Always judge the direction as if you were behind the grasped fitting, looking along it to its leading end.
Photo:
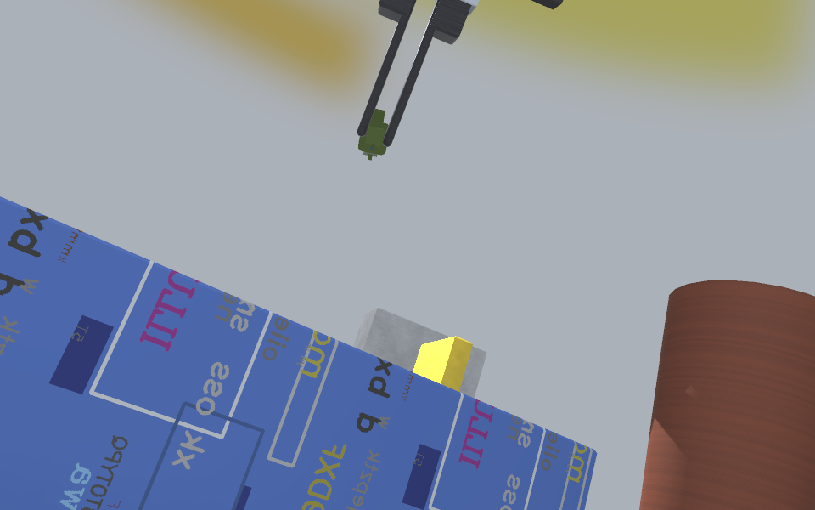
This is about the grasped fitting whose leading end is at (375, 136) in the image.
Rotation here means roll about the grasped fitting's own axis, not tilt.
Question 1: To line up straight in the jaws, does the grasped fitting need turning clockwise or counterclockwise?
Counterclockwise
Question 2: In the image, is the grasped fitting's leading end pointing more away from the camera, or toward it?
Toward
